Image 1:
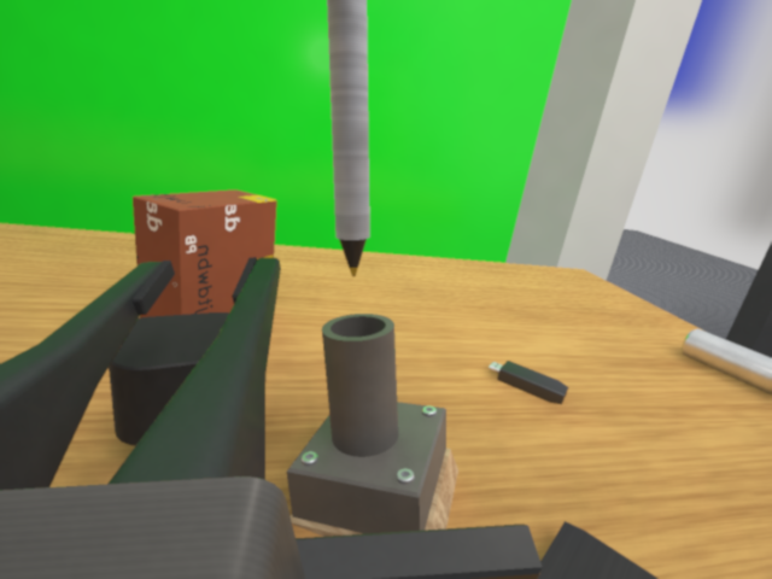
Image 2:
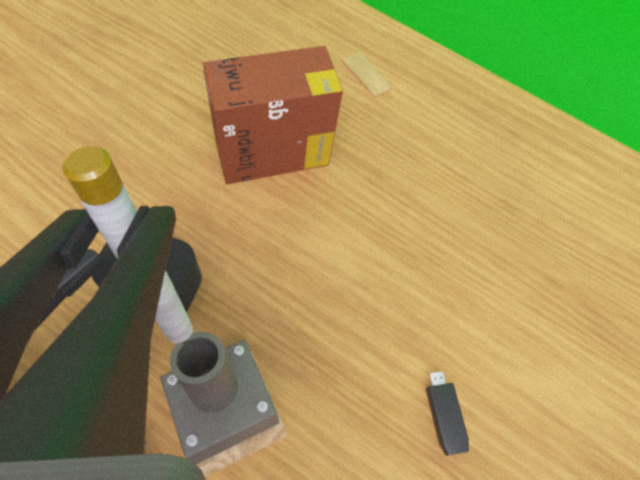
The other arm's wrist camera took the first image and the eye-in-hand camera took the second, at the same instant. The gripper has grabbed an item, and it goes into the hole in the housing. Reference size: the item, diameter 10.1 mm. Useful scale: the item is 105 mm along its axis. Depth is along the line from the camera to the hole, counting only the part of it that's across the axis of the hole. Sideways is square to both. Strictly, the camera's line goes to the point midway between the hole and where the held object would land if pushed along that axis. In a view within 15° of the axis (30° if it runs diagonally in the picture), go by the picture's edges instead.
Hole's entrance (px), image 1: [358, 326]
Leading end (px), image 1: [353, 276]
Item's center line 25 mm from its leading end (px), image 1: [351, 193]
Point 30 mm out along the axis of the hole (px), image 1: [352, 233]
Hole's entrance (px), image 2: [197, 356]
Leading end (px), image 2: [185, 342]
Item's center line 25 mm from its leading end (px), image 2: [171, 316]
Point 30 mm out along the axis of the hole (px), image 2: [181, 326]
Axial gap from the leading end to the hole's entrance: 17.0 mm
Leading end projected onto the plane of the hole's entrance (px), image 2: [194, 358]
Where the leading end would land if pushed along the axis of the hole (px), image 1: [357, 327]
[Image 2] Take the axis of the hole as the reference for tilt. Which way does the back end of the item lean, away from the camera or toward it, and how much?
Toward the camera, 2 degrees.
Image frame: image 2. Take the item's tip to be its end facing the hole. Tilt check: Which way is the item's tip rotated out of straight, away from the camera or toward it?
The tip is rotated 2° away from the camera.
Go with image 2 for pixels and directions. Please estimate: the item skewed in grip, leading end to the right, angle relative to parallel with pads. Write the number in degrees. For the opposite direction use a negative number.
-1
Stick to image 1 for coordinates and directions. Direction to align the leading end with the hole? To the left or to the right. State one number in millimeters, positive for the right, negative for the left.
+0.3
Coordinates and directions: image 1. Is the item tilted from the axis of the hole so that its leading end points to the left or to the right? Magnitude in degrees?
2 deg left
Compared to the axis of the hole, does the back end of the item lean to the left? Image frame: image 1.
No
